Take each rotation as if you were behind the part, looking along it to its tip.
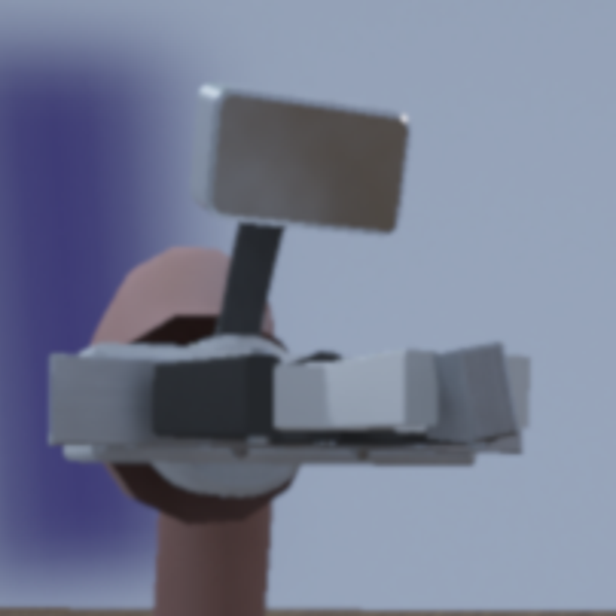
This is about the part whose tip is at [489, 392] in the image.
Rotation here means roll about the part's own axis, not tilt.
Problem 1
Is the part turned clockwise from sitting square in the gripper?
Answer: Yes

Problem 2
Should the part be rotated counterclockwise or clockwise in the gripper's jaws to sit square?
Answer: Counterclockwise
